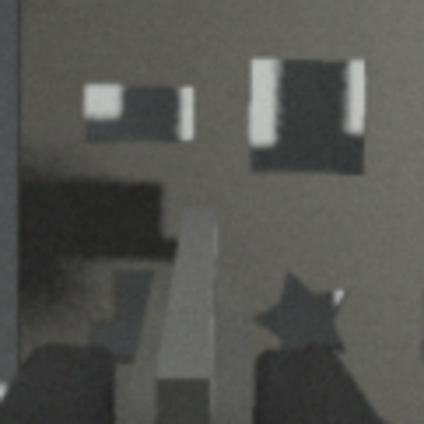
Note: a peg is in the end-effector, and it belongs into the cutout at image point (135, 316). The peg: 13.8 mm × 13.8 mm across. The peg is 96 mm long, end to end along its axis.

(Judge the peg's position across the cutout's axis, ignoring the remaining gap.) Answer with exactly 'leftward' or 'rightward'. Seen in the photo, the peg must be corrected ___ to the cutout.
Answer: leftward
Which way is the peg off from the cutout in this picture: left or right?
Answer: right
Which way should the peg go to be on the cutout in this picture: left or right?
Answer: left
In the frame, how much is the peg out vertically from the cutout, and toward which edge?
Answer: 16.3 mm, toward the top edge
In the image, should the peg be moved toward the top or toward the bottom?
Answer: Bottom
